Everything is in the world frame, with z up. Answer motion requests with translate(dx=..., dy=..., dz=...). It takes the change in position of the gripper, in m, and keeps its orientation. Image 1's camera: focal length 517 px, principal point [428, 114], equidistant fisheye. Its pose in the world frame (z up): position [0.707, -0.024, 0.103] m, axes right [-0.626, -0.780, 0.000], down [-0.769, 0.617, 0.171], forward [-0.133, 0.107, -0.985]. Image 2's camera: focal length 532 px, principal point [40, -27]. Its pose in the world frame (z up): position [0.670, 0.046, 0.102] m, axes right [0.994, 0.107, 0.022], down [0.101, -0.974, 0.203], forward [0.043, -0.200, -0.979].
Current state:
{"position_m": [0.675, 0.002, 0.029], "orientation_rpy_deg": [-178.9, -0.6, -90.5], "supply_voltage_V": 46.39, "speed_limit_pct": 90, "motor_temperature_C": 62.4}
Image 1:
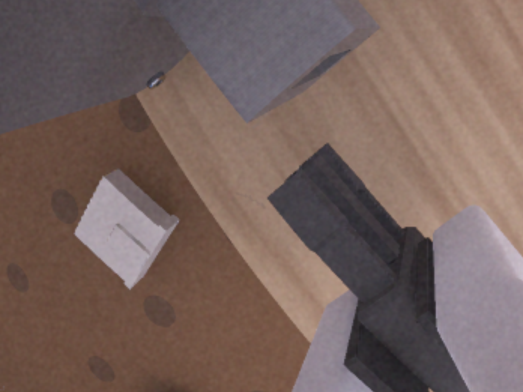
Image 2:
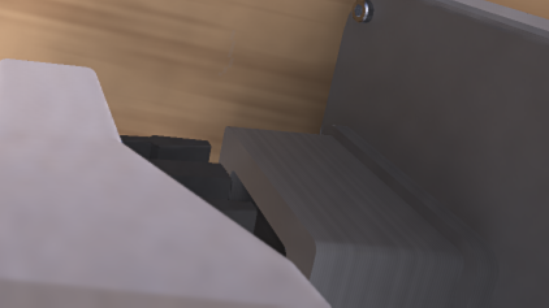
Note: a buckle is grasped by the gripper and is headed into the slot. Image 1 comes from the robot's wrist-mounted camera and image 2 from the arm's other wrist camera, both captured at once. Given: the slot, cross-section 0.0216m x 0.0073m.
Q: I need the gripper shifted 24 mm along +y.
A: translate(dx=0.000, dy=0.024, dz=0.000)
